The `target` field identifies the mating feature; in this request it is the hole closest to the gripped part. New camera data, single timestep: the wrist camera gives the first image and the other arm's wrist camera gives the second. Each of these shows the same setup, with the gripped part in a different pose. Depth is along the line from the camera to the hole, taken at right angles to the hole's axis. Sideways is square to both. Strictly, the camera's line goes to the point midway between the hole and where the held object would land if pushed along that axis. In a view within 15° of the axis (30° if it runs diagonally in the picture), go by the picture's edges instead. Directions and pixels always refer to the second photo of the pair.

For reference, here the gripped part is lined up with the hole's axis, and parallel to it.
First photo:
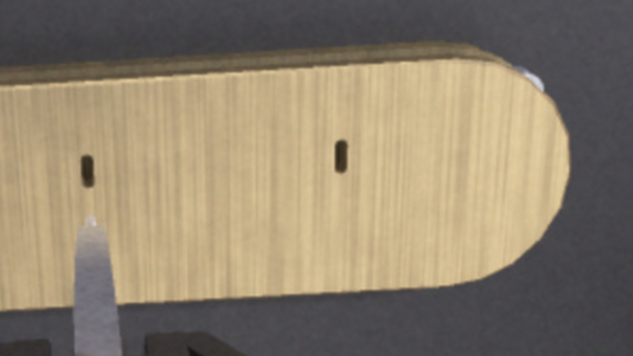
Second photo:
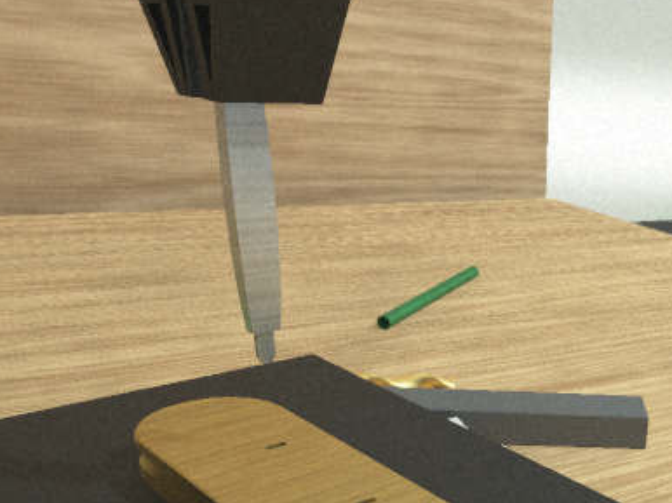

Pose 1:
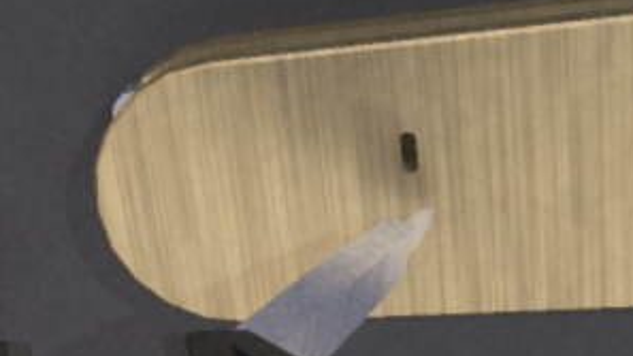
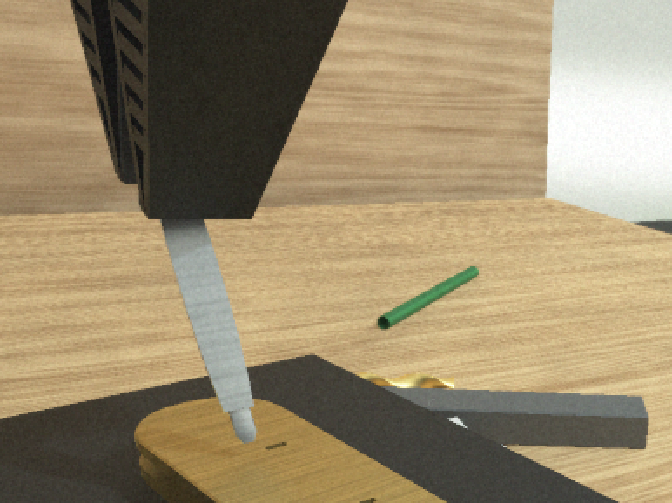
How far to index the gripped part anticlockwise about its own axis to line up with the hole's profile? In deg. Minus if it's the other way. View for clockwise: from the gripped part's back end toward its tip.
+18.0

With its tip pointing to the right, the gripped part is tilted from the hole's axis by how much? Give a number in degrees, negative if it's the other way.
+9.6

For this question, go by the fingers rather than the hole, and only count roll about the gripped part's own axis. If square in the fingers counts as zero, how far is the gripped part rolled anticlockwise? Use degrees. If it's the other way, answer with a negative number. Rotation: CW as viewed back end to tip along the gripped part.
-9.0
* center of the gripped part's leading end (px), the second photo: (248, 442)
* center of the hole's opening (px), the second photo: (276, 445)
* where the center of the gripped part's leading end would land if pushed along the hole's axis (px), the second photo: (250, 456)
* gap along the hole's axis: 2.9 mm

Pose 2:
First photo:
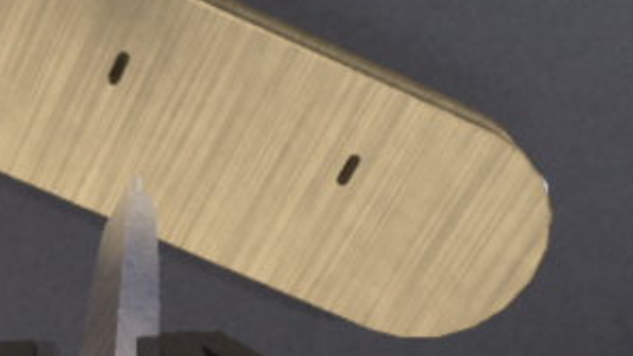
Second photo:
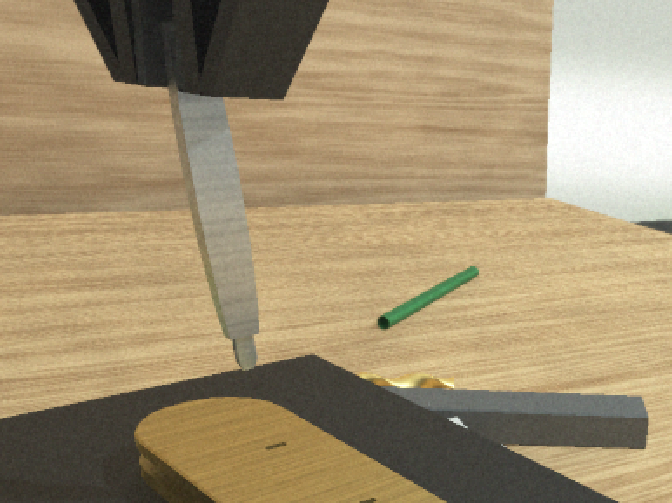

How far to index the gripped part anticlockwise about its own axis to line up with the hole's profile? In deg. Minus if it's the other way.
+2.5

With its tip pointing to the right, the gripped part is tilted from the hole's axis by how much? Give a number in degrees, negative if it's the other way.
+3.7

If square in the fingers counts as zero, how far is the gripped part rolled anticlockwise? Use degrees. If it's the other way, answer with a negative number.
-29.6
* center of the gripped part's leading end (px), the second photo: (248, 368)
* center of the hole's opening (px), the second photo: (276, 445)
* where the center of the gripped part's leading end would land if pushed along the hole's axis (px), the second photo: (259, 461)
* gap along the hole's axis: 18.2 mm

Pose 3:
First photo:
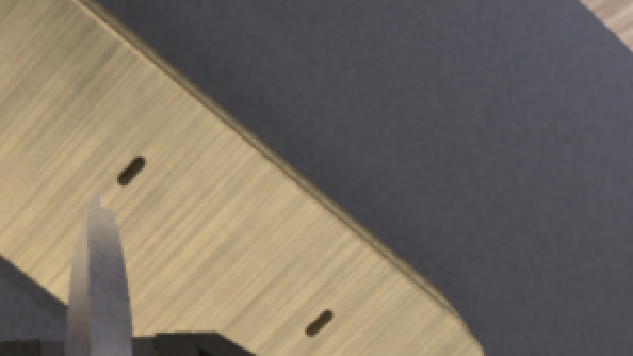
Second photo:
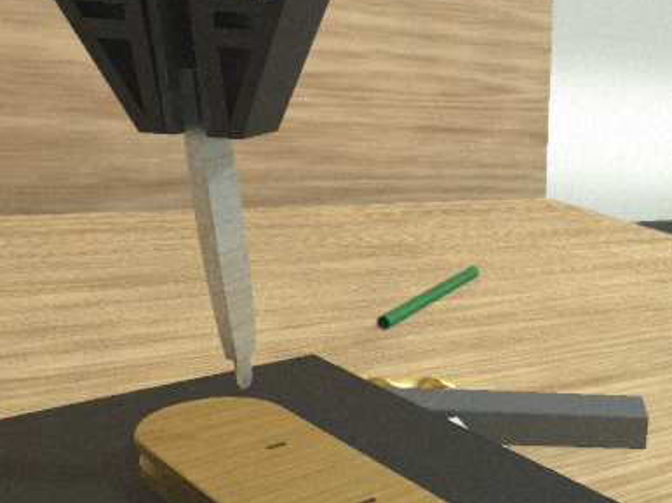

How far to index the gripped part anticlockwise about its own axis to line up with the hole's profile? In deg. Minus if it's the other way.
-24.7

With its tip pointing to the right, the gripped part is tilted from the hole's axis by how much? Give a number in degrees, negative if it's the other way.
+1.6

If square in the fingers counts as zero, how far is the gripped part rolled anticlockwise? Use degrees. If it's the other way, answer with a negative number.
-19.0
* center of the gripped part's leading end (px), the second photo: (246, 386)
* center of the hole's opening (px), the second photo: (276, 445)
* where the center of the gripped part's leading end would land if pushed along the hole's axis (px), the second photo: (252, 442)
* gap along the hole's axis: 11.6 mm

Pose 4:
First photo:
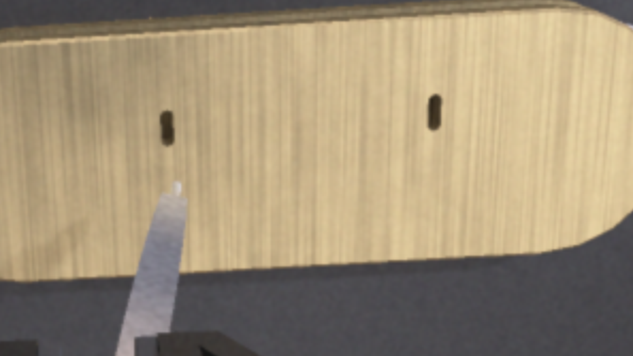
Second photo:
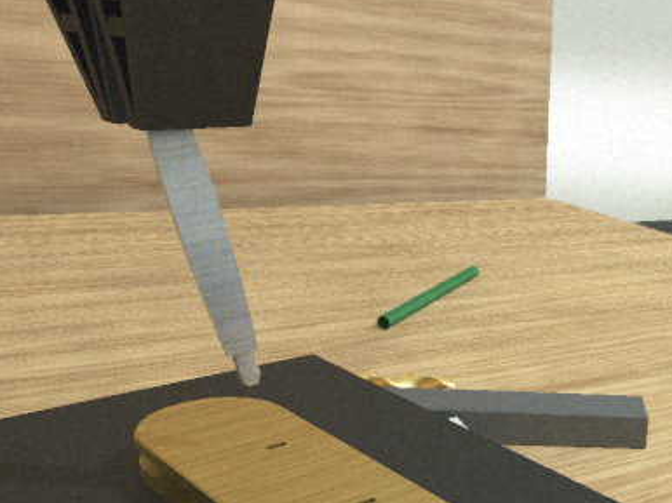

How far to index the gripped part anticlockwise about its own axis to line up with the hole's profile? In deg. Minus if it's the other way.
+12.6

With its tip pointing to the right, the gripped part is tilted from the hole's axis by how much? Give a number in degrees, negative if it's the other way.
+10.8

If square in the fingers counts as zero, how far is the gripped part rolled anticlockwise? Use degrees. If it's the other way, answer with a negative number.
-11.9
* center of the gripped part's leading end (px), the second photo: (252, 384)
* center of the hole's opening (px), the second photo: (276, 445)
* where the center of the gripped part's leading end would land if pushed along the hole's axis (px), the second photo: (260, 449)
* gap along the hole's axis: 13.3 mm
